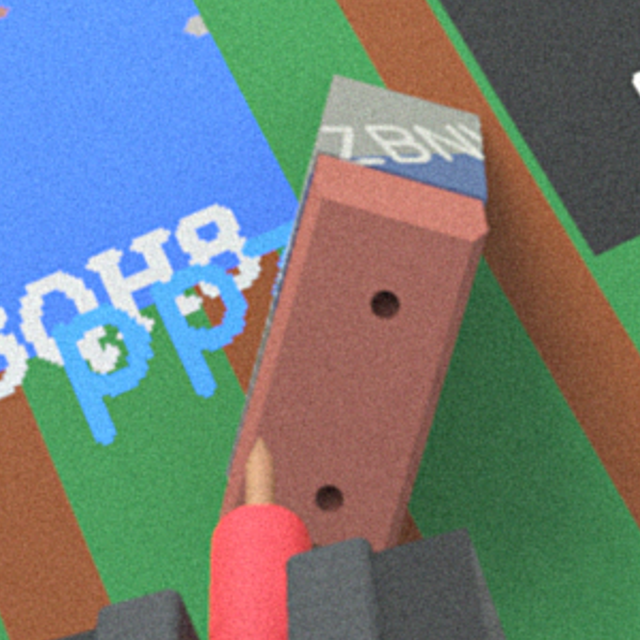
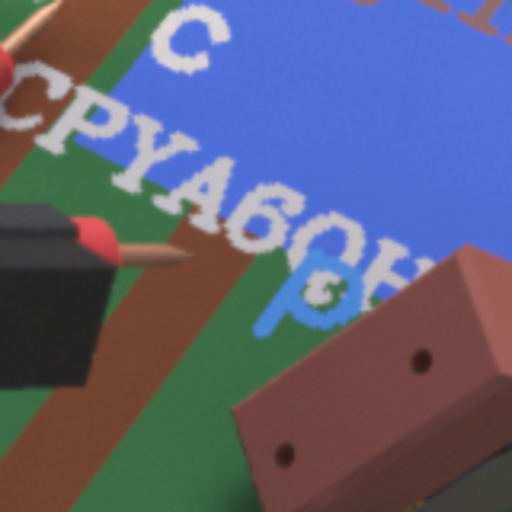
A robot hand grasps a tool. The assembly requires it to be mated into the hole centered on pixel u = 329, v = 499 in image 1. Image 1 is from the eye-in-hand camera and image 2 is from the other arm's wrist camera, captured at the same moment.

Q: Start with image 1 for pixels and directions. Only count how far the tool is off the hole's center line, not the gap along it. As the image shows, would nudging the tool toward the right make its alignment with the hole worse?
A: No

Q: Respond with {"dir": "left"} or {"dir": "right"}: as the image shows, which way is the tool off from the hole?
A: {"dir": "left"}

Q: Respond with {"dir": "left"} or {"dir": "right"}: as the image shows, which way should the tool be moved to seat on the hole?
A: {"dir": "right"}

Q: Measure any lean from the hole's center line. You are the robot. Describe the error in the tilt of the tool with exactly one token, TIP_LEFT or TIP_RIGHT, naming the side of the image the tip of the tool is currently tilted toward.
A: TIP_LEFT

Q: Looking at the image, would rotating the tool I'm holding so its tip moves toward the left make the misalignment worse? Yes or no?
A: Yes

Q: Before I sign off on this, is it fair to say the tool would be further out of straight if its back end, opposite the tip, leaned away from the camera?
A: Yes

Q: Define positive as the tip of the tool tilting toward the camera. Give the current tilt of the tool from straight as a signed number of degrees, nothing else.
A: 13

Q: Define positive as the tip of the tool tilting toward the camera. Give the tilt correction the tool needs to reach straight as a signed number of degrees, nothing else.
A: -13

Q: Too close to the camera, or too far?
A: Too close.

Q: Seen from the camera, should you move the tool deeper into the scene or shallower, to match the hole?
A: Deeper
